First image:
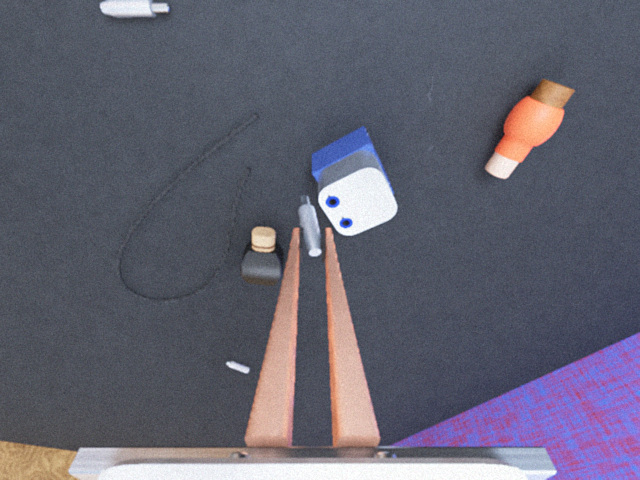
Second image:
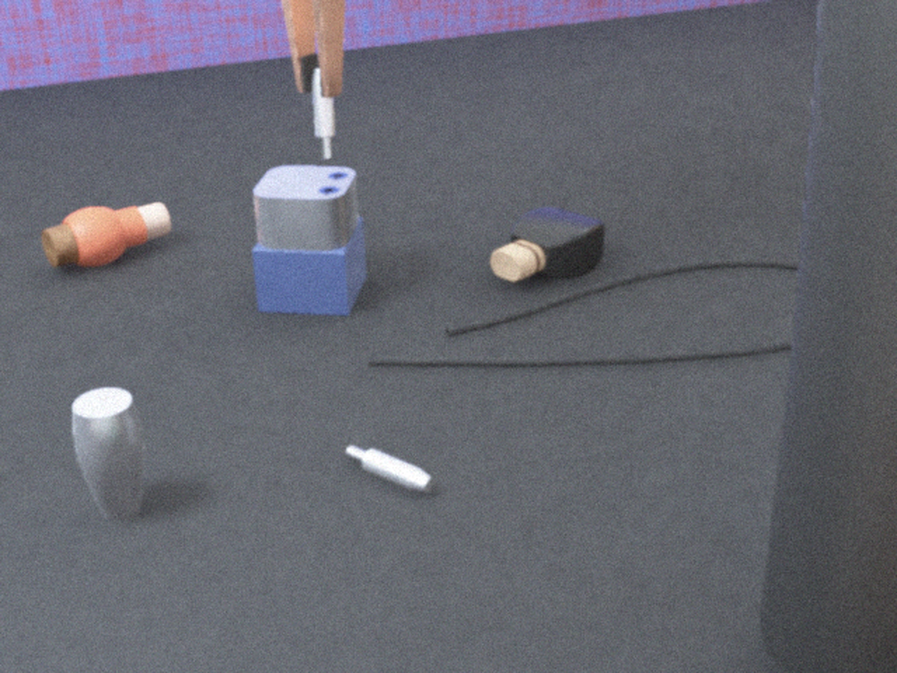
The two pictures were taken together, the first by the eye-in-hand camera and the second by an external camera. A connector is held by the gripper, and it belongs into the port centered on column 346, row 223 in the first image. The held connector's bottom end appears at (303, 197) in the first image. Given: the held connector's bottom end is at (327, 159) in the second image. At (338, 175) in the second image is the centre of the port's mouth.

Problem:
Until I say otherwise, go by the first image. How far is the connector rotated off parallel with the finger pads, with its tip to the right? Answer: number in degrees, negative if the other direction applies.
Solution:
-9
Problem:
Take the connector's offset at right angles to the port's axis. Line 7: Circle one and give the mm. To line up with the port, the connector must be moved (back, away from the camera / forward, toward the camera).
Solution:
Back, away from the camera, 40.7 mm
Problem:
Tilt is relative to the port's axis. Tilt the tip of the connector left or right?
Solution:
Right
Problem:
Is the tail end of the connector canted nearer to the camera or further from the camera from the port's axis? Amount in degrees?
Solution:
11° further
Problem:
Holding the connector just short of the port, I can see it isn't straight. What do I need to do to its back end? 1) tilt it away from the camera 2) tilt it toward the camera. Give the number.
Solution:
2
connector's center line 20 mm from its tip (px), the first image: (308, 221)
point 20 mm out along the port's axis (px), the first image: (348, 240)
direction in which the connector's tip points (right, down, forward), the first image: [-0.16, -0.75, 0.64]
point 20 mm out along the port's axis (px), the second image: (335, 138)
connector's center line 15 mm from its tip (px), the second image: (325, 127)
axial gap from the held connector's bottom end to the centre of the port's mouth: 25.5 mm
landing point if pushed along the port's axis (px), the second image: (330, 210)
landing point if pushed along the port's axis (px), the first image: (304, 176)
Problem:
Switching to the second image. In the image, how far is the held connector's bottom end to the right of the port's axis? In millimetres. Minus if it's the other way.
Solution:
-4.8
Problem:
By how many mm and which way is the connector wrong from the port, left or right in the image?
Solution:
4.8 mm left
